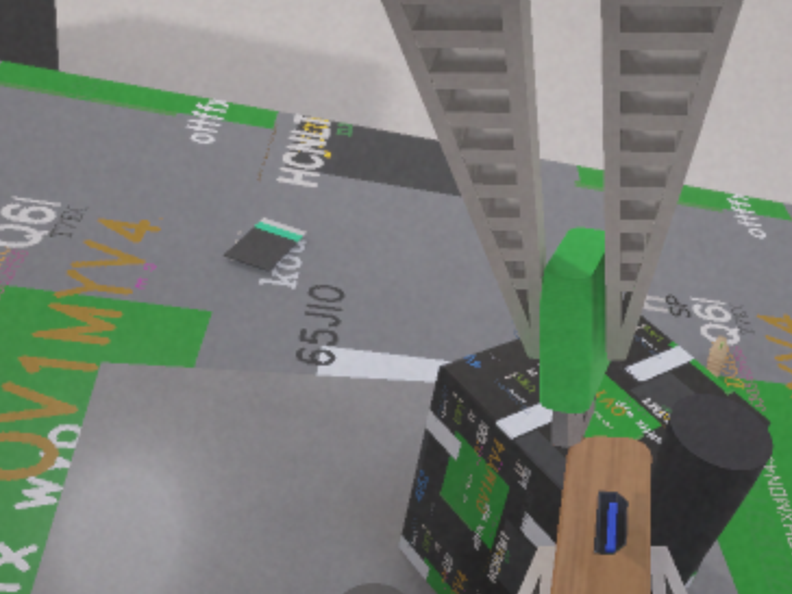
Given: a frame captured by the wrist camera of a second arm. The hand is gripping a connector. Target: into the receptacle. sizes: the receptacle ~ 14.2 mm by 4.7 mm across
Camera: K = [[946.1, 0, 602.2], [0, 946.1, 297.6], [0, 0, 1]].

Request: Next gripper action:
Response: Tilt the connector's rear end 2 deg left, pivoting on its tip. Twist it 11 deg counterclockwise, as seen from its rear end. Shift the connector 6 mm right and 11 mm to the near side. Then push it straight in.
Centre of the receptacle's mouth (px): [611, 521]
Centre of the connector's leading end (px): [575, 423]
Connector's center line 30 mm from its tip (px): [579, 269]
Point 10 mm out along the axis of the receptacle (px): [611, 476]
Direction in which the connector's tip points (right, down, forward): [-0.03, 0.87, 0.49]
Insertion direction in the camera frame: [0.00, 0.86, 0.51]
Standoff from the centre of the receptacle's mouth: 13 mm
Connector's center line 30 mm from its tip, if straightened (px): [572, 271]
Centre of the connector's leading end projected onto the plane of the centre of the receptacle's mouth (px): [577, 480]
